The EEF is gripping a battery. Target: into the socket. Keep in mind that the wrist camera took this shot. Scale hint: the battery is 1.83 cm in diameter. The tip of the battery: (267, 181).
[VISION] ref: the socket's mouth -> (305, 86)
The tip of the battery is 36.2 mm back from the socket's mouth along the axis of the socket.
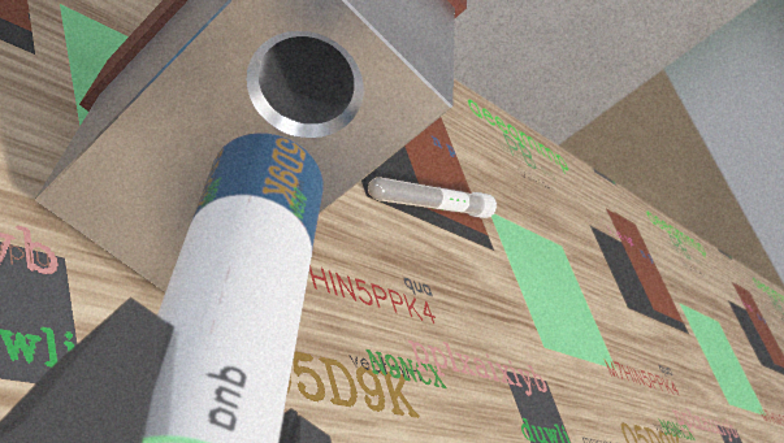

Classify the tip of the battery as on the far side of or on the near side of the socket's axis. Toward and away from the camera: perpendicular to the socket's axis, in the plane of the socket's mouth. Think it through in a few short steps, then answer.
Tip at (267, 181), socket at (305, 86)
Gap along the axis ≈ 36.2 mm
Pushed straight in, it lands at (297, 78)
Its miss has a component of 5.5 px to the near side
Scale that way ≈ 4.61 px/mm
Offset = 5.5 / 4.61 = 1.2 mm
=> Near side

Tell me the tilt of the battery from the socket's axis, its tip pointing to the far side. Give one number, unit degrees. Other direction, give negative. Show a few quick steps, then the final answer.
If it were straight, the battery would be seen about 35° from end-on
It's seen about 33° from end-on
Its rear end leans 35 - 33 = 2° to the near side, so its tip points to the far side
=> 2
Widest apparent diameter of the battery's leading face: 113 px
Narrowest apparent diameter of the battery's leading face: 93 px
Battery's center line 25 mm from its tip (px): (242, 274)
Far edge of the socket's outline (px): (293, 126)
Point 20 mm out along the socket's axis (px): (290, 139)
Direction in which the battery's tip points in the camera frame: [0.01, -0.64, 0.77]
